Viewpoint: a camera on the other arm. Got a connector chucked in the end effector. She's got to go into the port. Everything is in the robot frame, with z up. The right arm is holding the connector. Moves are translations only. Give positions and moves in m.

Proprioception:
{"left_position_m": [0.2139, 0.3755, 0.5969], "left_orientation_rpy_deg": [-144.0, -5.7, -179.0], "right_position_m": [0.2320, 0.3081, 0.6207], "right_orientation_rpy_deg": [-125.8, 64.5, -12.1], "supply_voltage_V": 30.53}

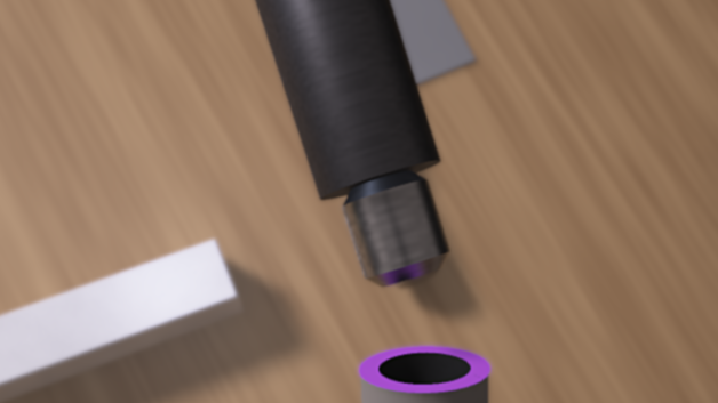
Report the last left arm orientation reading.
[-144.0, -5.7, -179.0]
